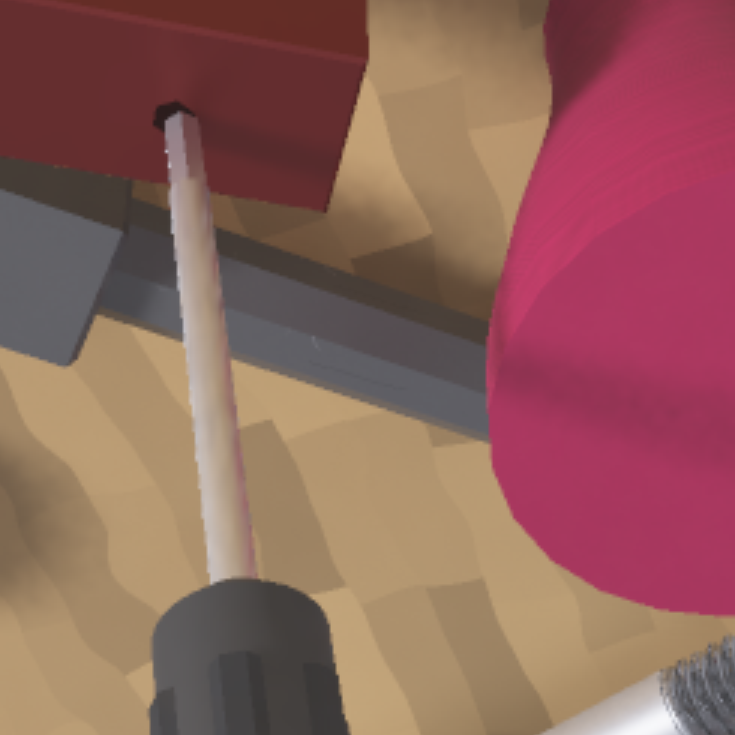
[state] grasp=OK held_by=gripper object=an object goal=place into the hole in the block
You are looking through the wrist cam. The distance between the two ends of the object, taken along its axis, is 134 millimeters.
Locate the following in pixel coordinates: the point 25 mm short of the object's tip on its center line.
(202, 305)

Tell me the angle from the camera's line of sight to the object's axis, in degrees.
35°

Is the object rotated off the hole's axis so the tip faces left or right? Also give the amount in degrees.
Left, 6°

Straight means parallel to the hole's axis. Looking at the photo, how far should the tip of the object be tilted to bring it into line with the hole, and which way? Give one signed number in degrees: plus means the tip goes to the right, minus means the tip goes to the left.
6°

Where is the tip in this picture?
(181, 126)

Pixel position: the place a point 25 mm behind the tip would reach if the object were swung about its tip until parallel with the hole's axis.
(168, 309)

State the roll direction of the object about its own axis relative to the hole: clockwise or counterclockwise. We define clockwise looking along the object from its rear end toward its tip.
Counterclockwise

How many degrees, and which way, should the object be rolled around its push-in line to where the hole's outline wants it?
13° clockwise.

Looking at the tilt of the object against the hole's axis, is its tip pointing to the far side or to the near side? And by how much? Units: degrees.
Far side, 1°

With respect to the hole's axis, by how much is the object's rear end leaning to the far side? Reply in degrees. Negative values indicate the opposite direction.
-1

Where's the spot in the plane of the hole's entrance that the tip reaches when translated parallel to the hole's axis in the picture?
(181, 124)

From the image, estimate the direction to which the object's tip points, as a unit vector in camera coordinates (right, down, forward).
[-0.10, -0.78, 0.62]
